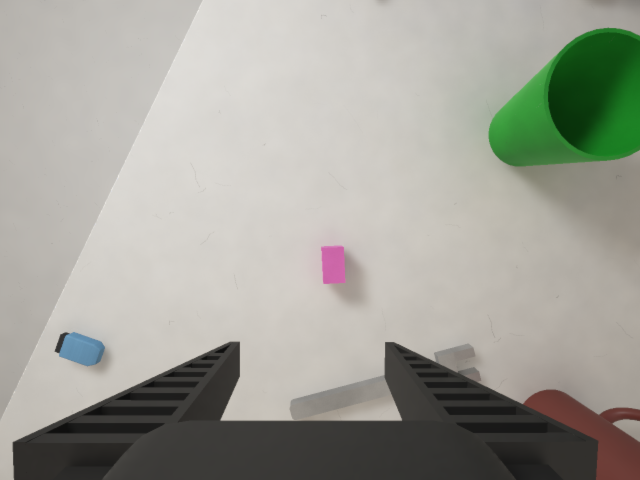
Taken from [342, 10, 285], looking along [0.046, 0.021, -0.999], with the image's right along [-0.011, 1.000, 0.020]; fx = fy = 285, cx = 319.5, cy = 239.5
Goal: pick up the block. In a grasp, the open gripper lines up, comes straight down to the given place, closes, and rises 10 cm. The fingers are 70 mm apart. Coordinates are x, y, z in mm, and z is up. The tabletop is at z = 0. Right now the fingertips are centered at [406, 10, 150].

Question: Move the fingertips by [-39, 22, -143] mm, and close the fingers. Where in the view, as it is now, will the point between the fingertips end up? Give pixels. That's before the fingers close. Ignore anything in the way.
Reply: [336, 252]

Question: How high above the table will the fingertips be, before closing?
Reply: 7 mm

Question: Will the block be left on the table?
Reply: No
